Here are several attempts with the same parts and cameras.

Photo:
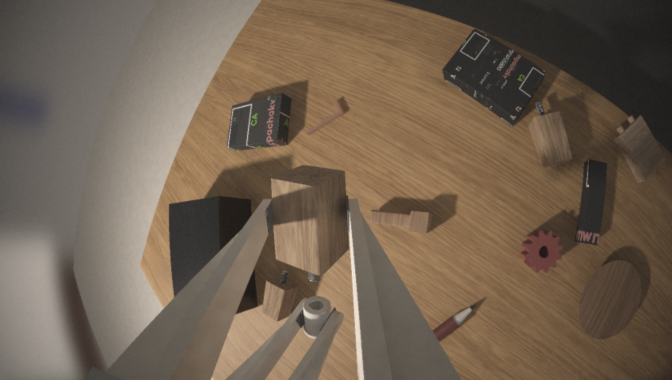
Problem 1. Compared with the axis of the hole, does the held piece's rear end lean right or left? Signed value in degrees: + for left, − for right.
0
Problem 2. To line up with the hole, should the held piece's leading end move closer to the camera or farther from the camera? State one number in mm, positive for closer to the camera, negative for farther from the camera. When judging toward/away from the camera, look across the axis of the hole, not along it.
0.0
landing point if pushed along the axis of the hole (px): (316, 304)
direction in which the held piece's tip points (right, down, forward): [0.01, 0.94, 0.34]

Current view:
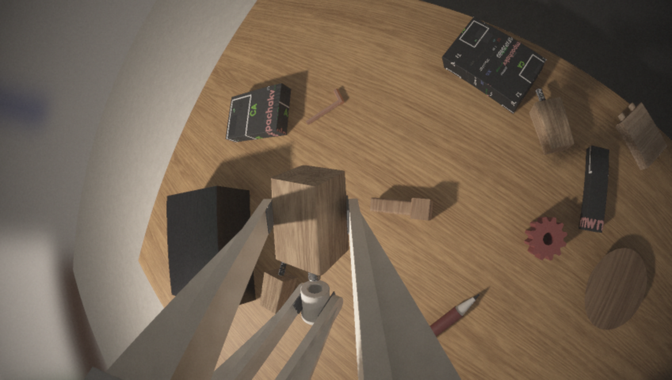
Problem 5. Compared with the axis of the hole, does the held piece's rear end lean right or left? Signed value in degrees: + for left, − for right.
0
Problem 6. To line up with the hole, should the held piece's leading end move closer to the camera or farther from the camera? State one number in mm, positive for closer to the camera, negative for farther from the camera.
-0.2
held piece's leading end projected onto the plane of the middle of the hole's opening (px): (315, 288)
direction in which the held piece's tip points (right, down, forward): [0.01, 0.94, 0.34]
